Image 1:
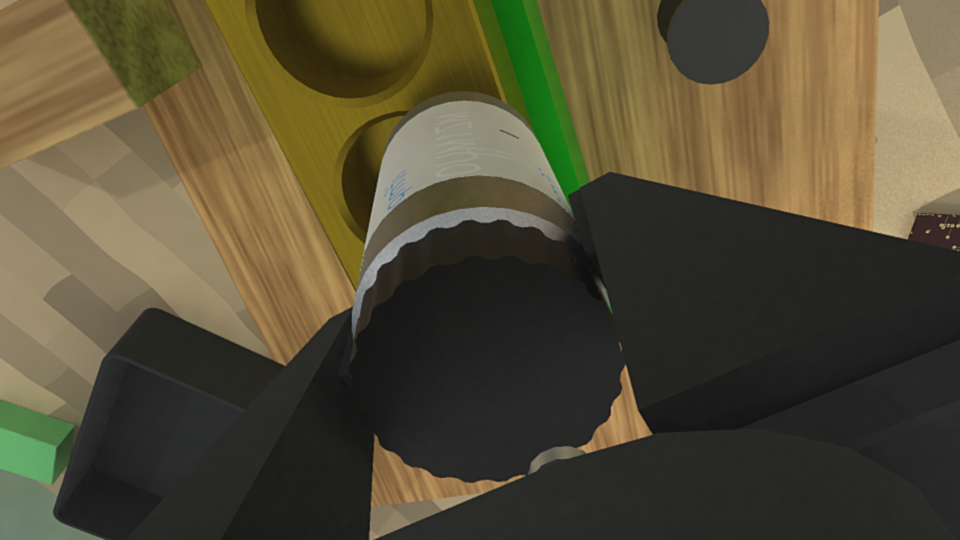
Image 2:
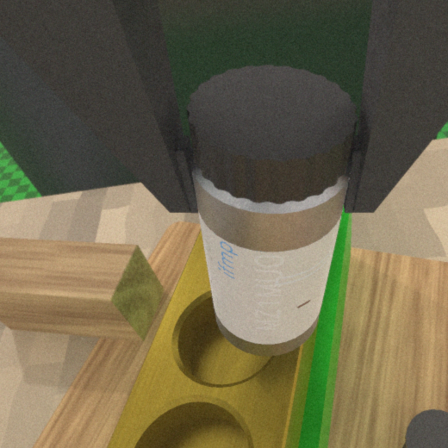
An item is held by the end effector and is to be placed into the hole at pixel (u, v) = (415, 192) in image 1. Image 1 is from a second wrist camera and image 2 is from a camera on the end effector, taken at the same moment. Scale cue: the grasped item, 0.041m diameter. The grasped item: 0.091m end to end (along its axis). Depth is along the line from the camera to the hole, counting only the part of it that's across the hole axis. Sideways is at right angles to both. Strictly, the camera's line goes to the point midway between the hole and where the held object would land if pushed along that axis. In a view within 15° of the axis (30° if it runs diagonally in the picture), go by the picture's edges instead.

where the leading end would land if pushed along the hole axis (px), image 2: [271, 323]
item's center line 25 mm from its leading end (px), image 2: [268, 273]
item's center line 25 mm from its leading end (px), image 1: [466, 205]
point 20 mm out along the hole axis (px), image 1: [404, 224]

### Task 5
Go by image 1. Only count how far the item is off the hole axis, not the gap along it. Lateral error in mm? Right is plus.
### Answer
10.3 mm

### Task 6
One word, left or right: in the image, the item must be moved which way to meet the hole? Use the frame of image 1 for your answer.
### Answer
left
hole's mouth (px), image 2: [227, 331]

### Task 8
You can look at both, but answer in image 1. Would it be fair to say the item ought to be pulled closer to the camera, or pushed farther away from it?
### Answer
pushed

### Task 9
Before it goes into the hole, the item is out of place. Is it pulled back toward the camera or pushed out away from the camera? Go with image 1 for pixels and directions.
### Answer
Pulled back
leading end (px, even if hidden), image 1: [462, 170]

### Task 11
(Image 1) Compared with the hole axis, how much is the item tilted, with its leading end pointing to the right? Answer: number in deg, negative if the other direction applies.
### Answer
-6

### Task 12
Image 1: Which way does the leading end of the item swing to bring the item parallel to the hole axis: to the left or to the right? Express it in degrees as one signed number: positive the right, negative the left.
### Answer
6
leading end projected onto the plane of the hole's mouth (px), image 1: [466, 154]

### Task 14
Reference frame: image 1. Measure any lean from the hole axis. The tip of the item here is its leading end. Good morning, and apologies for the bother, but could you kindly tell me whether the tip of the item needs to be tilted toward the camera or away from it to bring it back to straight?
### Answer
Toward

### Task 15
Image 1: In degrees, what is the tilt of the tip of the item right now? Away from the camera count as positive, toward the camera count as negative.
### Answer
+6°
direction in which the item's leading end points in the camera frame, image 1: [-0.05, -0.46, 0.89]
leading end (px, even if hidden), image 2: [267, 309]

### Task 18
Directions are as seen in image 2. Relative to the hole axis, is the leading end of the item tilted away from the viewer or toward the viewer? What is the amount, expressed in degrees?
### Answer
3° away

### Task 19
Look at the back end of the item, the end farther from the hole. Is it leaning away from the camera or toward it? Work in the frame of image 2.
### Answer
Toward it

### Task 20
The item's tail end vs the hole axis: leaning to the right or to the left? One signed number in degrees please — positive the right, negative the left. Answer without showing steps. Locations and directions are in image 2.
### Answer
8

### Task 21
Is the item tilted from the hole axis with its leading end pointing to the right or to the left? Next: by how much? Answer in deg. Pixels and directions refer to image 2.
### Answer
8° left
